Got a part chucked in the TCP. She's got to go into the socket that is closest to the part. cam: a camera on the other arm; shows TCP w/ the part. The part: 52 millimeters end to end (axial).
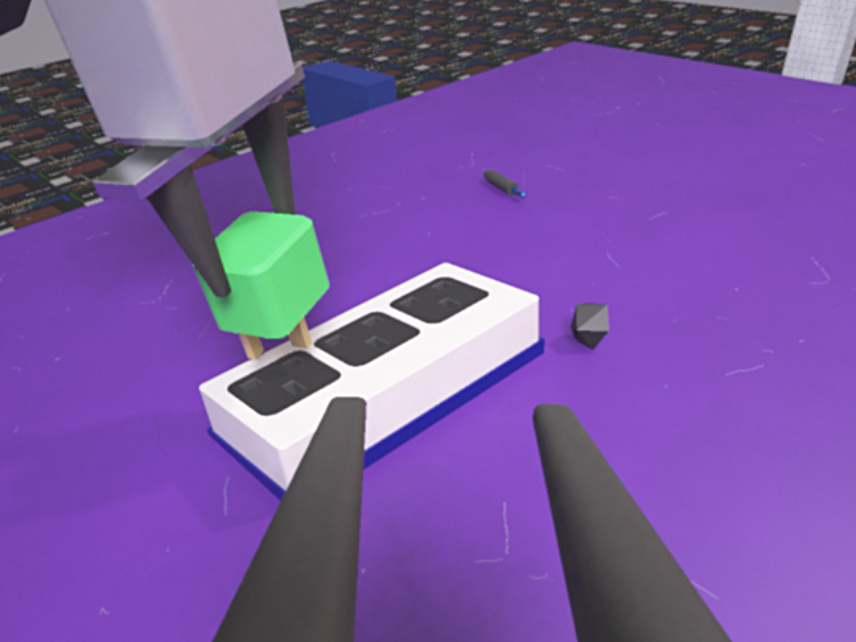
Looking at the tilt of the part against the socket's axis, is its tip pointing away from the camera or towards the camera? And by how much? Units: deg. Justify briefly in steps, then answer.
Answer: Tip at [288, 342]
50 mm back along its center line: [252, 242]
If it were straight, that would be at [262, 234]
The difference has a component of 4.4 px towards the camera
At about 0.95 px/mm, that's 4.4 / 0.95 = 4.6 mm
Its rear end leans asin(4.6 / 50) = 5° that way, so its tip points away from the camera
Answer: away, 5 deg

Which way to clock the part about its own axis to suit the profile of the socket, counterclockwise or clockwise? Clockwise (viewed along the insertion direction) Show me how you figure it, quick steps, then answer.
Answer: Across its tip, its midline runs from [266, 339] to [310, 346]
Matched to the socket, that would run from [273, 333] to [303, 352]
So it's rolled about 22° counterclockwise
Answer: clockwise

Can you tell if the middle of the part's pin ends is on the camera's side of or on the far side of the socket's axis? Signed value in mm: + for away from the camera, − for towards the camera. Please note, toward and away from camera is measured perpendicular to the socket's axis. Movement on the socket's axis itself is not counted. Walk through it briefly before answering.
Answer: Tip at [288, 342], socket at [284, 381]
Gap along the axis ≈ 10.9 mm
Pushed straight in, it lands at [292, 363]
Its miss has a component of 15.1 px away from the camera
Scale that way ≈ 1.2 px/mm
Offset = 15.1 / 1.2 = 12.6 mm
Answer: +12.6

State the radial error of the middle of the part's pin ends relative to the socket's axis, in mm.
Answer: 13.7 mm
